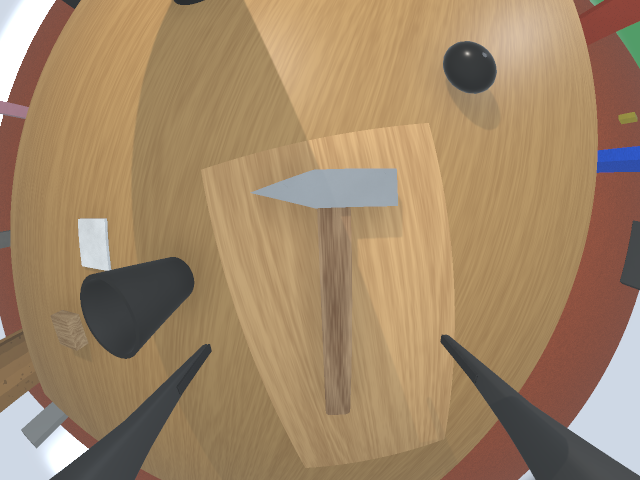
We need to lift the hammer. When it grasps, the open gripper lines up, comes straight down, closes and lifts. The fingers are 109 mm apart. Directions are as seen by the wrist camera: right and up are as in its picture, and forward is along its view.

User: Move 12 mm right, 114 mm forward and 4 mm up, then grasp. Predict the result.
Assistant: It swings in the fingers, since they grip too far from its center of mass.

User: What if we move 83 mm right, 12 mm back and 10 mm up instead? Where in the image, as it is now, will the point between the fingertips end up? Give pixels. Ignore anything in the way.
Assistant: [502, 321]

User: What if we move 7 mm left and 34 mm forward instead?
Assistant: [311, 325]
